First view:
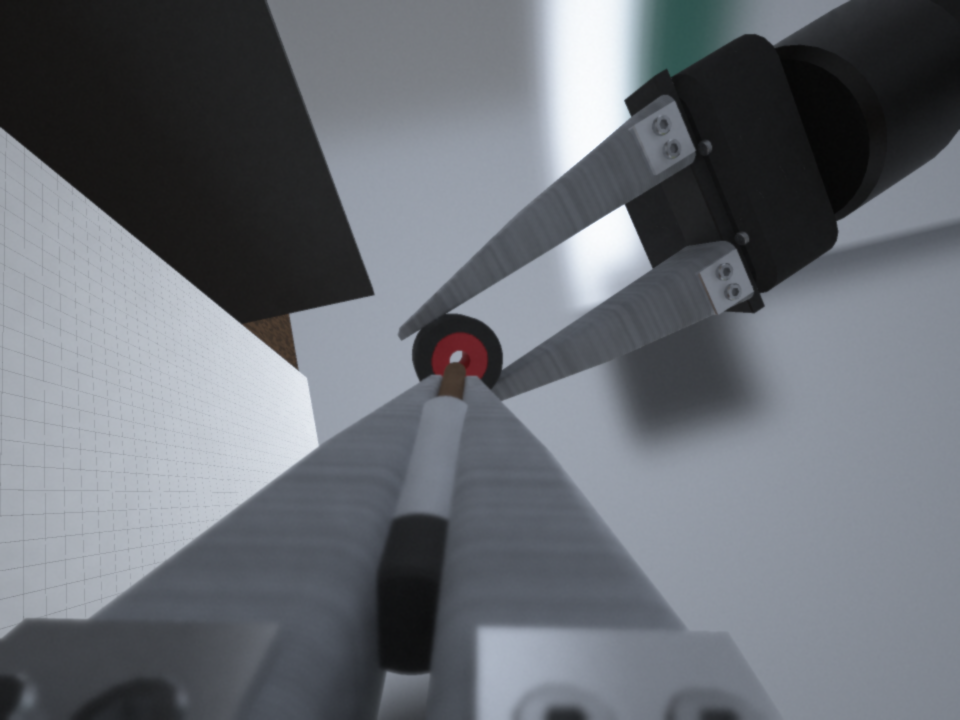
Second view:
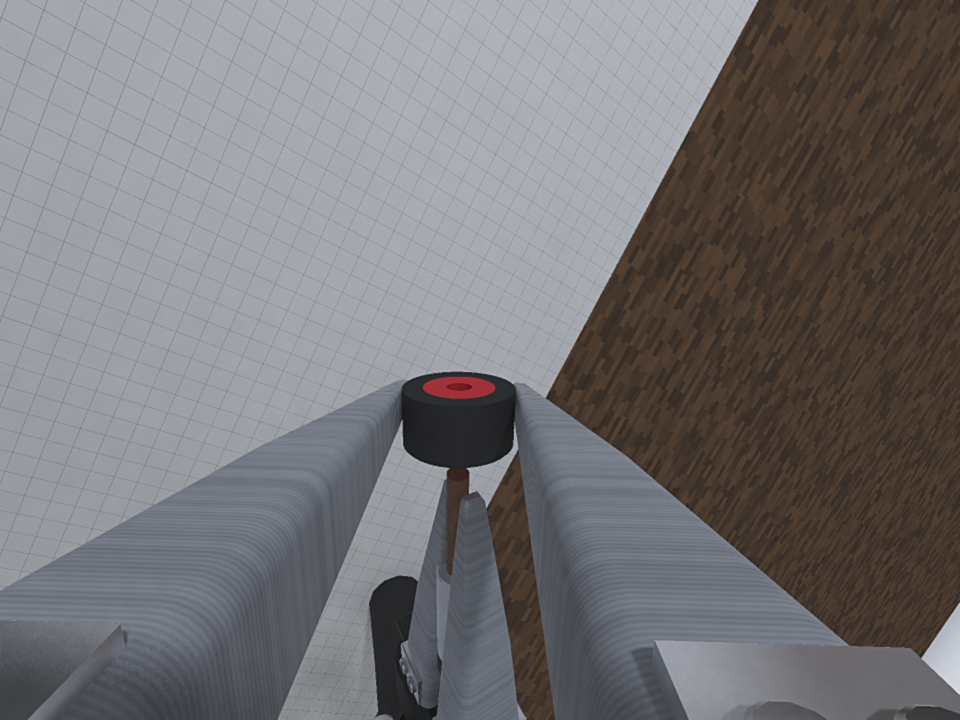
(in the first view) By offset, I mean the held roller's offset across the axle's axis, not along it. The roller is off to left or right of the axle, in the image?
Right

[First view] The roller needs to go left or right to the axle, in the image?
Left

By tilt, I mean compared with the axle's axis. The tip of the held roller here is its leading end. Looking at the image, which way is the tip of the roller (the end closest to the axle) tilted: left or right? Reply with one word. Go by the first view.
right

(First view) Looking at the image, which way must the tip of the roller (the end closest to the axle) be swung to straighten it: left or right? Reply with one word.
left

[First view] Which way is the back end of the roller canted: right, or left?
It's canted left.

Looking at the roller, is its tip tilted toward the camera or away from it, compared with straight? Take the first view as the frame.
toward

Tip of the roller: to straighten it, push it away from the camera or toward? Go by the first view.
Away

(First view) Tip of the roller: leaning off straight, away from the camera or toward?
Toward

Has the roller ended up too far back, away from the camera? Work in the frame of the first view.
No
